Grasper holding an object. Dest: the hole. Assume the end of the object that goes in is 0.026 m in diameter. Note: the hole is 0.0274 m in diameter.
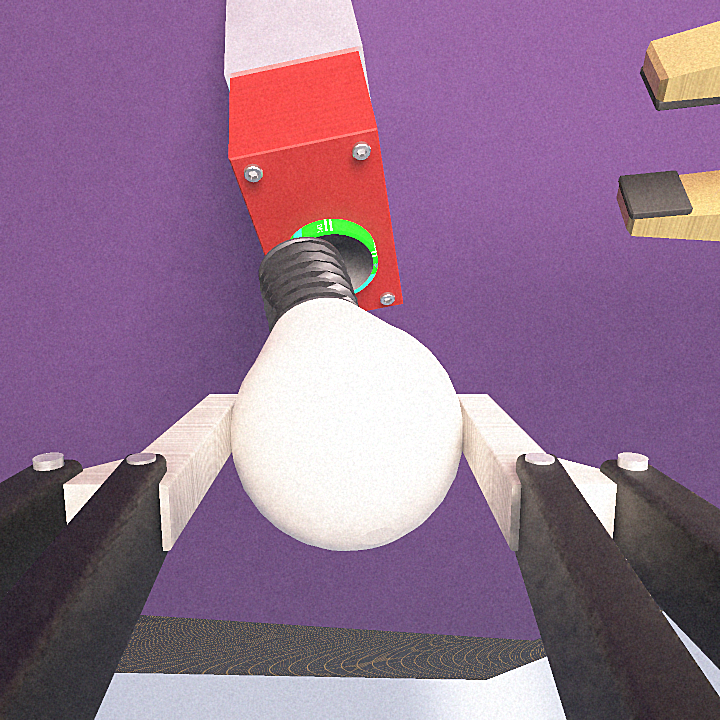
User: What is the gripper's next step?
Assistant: Swing the object's back end 7.8 deg left, pivoting on its leading end. Move the object 9.8 mm right and 13.4 mm away from the camera. Then slide it straight in.
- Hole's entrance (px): (331, 266)
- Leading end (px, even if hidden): (300, 268)
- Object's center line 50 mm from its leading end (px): (339, 403)
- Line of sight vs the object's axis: 43.1 deg
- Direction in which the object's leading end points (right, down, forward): [-0.25, -0.75, 0.61]
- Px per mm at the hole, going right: 3.1
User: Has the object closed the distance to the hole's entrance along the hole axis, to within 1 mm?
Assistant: No
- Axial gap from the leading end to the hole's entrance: 13.7 mm
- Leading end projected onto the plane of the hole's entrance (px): (297, 238)
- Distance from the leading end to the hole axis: 16.6 mm
